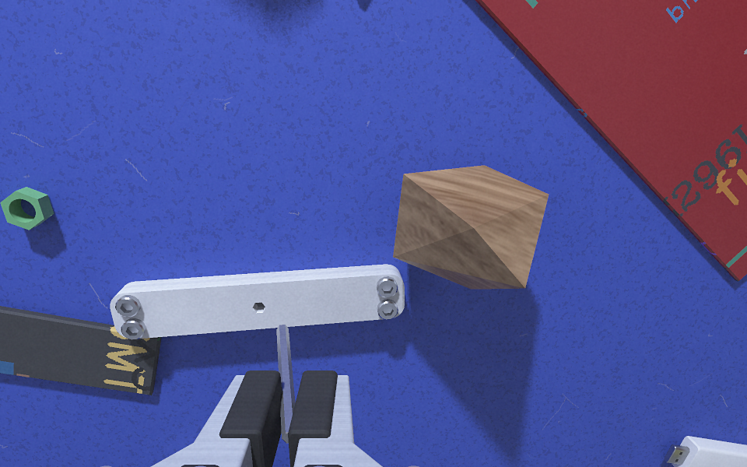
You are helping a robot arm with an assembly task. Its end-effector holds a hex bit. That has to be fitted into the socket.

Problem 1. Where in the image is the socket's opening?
(259, 307)
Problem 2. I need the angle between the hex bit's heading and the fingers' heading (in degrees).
13
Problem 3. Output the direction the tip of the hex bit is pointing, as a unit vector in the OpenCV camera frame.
[-0.22, -0.34, 0.91]
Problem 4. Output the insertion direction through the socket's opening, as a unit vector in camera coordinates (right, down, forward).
[-0.10, -0.33, 0.94]
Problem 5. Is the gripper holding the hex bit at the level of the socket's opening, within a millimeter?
no
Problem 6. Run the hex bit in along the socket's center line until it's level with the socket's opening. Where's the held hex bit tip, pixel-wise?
(285, 308)
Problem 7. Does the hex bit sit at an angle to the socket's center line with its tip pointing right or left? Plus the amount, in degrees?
7 degrees left
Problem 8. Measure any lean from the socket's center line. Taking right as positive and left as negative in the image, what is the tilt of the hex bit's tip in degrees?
-7°
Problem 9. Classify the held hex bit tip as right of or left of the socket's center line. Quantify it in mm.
7.8 mm right
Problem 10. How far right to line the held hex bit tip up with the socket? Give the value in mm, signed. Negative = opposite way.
-7.8
